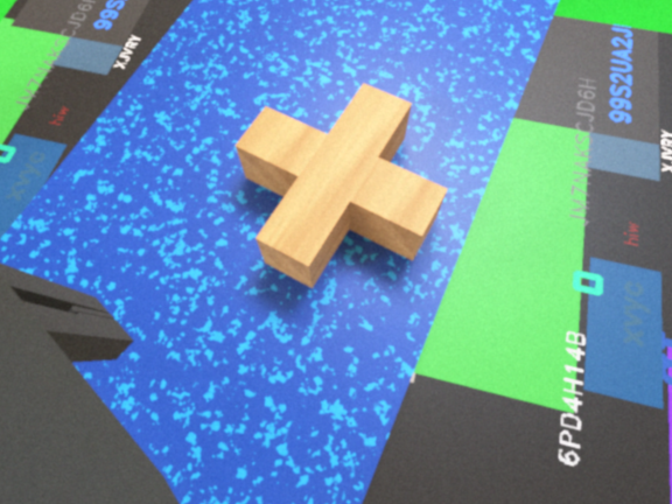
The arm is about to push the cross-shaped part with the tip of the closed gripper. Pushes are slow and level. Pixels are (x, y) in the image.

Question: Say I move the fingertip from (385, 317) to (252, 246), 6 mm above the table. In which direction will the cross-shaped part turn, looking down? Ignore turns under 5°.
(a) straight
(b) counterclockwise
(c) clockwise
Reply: c
